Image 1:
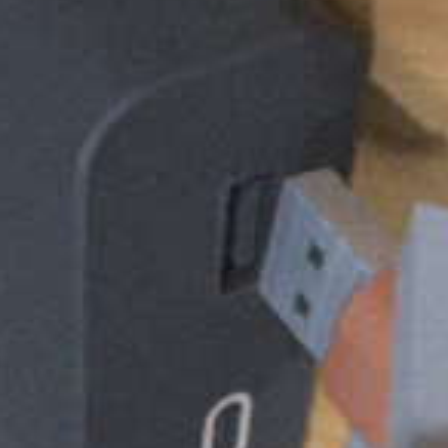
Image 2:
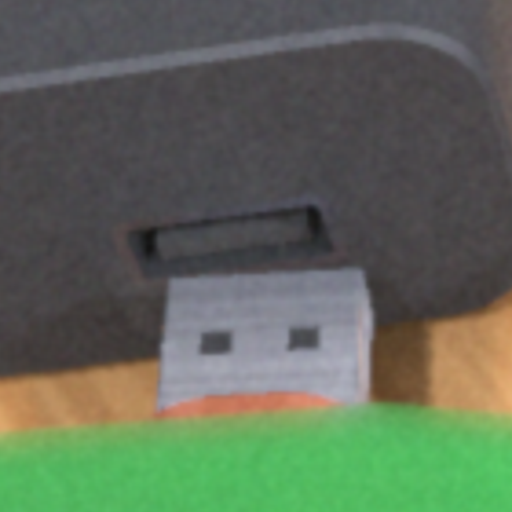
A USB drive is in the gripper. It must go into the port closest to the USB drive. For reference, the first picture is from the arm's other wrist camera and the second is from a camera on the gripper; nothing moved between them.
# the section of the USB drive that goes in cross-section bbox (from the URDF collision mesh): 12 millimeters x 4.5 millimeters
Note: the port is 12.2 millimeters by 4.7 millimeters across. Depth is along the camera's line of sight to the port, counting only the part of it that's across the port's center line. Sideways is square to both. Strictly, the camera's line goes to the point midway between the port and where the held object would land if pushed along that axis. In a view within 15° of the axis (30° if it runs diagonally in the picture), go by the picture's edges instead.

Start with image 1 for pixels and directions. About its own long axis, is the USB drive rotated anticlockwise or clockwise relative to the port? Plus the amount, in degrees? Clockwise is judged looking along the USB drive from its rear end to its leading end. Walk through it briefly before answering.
Across its leading end, its midline runs from [268, 235] to [314, 222]
Matched to the port, that would run from [268, 237] to [314, 220]
So it's rolled about 6° clockwise
=> 6 degrees clockwise
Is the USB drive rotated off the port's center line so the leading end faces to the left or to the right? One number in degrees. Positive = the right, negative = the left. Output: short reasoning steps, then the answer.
Leading end at [291, 228]
10 mm back along its center line: [363, 309]
If it were straight, that would be at [368, 305]
The difference has a component of 6.0 px to the left
At about 12.82 px/mm, that's 6.0 / 12.82 = 0.5 mm
Its rear end leans asin(0.5 / 10) = 3° that way, so its leading end points to the right
=> 3
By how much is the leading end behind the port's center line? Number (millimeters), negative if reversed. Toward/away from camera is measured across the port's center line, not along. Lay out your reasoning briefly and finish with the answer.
Image 1: leading end at [291, 228], port at [247, 233]
Image 2: leading end at [270, 295], port at [230, 242]
Let g be the gap along the axis, d the offset away from image 1's camera, and s the offset to the right in image 1
s ≈ 2.8 mm
In image 1 it looks 2.2 mm out along the axis: 0.83 g + 0.57 d - 0.01 s = 2.2
In image 2 it looks 2.6 mm across the axis (right is positive): -0.61 d + 0.79 s = 2.6
Solving: g = 3.1 mm, d = -0.6 mm
=> -0.6
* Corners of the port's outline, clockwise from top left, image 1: [228, 186], [277, 166], [264, 276], [218, 296]
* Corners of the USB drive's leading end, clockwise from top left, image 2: [167, 275], [363, 265], [372, 314], [180, 324]
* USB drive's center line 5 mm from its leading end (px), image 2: [266, 356]
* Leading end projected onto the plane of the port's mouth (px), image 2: [271, 257]
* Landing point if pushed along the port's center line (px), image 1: [268, 206]
